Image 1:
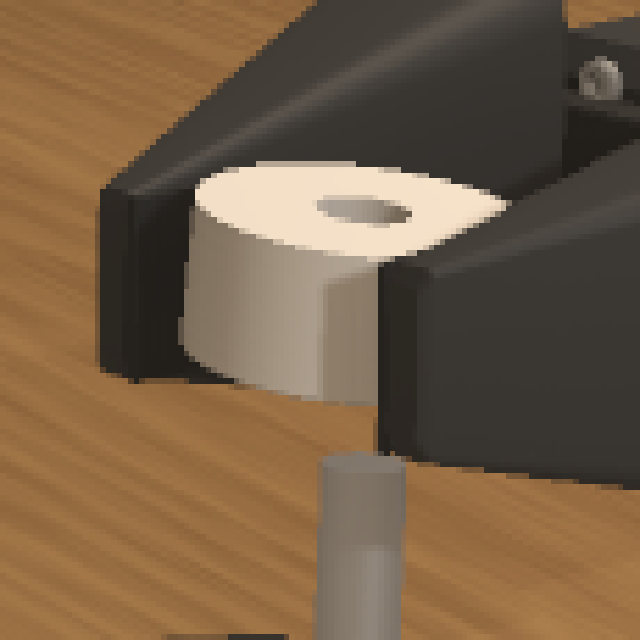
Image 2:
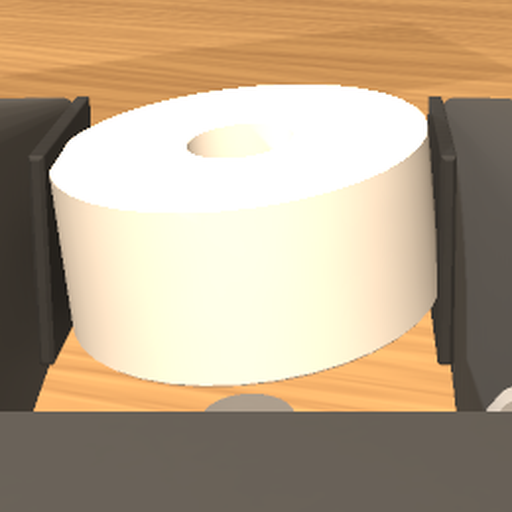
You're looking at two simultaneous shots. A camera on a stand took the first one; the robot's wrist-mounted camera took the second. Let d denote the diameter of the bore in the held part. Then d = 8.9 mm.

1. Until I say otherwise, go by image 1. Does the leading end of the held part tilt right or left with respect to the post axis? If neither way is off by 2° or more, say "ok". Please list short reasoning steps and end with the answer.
Leading end at (347, 355)
10 mm back along its center line: (358, 252)
If it were straight, that would be at (351, 250)
The difference has a component of 7.2 px right
At about 10.84 px/mm, that's 7.2 / 10.84 = 0.7 mm
Its back end leans asin(0.7 / 10) = 4° that way, so its leading end points left
=> left
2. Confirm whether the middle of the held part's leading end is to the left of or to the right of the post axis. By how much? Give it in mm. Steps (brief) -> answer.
Leading end at (347, 355), post at (364, 463)
Gap along the axis ≈ 10.5 mm
Pushed straight on, it lands at (342, 464)
Its miss has a component of 21.6 px left
Scale that way ≈ 10.74 px/mm
Offset = 21.6 / 10.74 = 2.0 mm
=> 2.0 mm left
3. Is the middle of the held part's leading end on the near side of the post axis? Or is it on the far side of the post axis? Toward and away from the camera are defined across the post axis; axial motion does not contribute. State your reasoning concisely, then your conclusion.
Image 1: leading end at (347, 355), post at (364, 463)
Image 2: leading end at (258, 295), post at (248, 417)
Let g be the gap along the axis, d the offset away from image 1's camera, and s the offset to the right in image 1
s ≈ -2.0 mm
In image 1 it looks 9.9 mm out along the axis: 0.97 g + 0.25 d = 9.9
In image 2 it looks 1.1 mm across the axis (right is positive): 0.63 d - 0.78 s = 1.1
Solving: g = 10.4 mm, d = -0.7 mm
=> near side
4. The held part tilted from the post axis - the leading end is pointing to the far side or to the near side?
far side
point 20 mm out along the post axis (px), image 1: (373, 254)
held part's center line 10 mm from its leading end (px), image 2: (245, 185)
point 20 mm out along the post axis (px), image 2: (243, 199)
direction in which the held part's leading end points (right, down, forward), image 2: [0.09, 0.96, 0.25]
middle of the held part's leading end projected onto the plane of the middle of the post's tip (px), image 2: (260, 405)
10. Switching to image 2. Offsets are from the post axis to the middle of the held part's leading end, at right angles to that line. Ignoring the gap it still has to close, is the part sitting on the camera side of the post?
No
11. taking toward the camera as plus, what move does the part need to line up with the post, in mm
+1.9 mm
